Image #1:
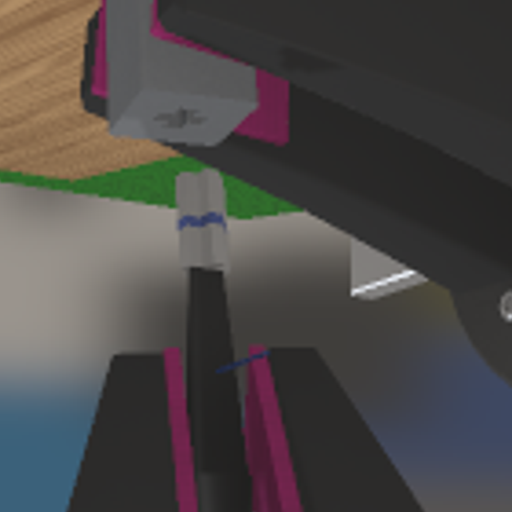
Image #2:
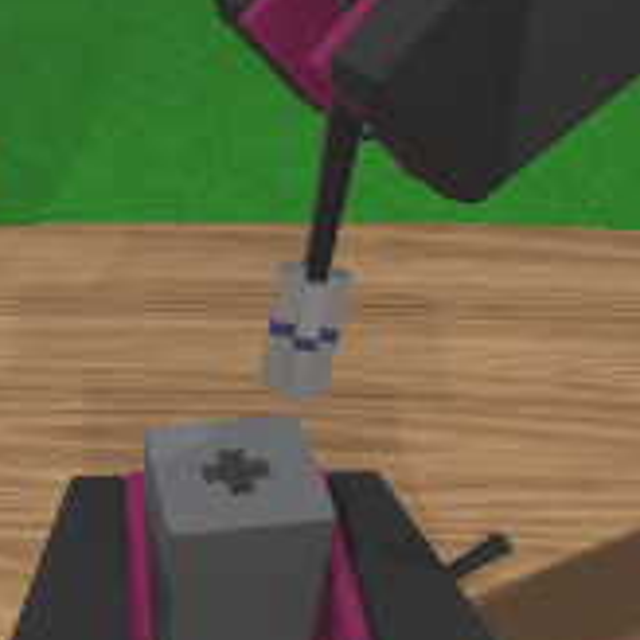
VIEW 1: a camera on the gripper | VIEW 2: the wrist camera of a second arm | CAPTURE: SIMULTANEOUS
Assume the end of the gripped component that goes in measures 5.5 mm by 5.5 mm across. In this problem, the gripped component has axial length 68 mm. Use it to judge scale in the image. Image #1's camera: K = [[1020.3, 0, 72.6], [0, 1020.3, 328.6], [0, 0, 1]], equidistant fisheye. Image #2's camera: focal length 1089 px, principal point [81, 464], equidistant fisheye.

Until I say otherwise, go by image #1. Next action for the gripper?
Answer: Swing the gripped component's tail end 5 degrees away from the camera, pivoting on its tip. Turn it 14 degrees counterclockwise, as seen from its tail end. Move the gripped component 1.8 mm left and 3.8 mm away from the camera. Then guide it straight in.
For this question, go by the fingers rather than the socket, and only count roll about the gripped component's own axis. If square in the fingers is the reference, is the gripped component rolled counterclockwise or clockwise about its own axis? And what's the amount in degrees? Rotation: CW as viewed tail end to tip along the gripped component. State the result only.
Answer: clockwise, 32 degrees
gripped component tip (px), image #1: [199, 178]
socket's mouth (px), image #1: [181, 119]
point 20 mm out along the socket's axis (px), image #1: [187, 280]
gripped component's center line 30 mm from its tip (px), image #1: [215, 439]
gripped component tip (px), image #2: [292, 387]
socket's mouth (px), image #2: [236, 470]
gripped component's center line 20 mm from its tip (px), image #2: [335, 167]
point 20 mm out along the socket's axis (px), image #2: [250, 273]
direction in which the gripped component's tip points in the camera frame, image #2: [-0.06, 0.77, 0.63]
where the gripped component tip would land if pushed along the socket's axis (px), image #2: [283, 468]
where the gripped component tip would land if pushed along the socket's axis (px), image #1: [195, 106]
